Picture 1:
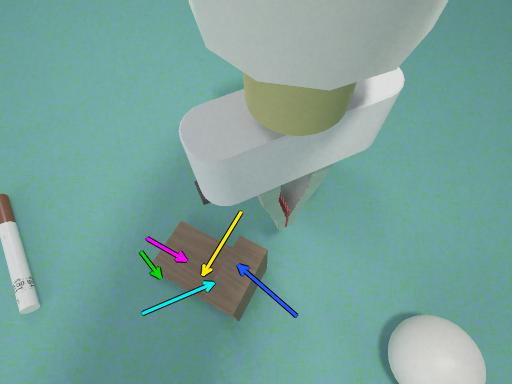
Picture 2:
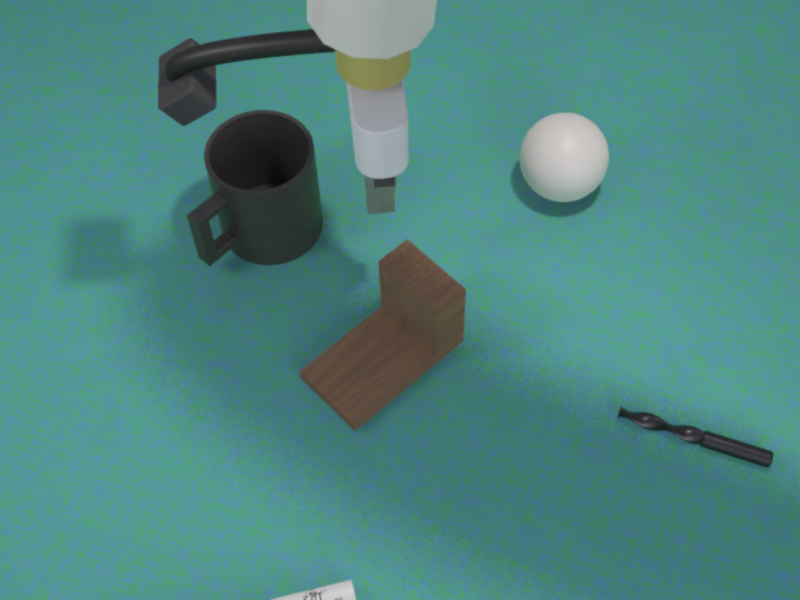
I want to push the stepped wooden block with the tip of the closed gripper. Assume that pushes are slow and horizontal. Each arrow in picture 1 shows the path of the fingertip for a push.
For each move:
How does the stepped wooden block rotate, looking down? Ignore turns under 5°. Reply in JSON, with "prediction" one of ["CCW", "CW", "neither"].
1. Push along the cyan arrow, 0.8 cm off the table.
{"prediction": "CW"}
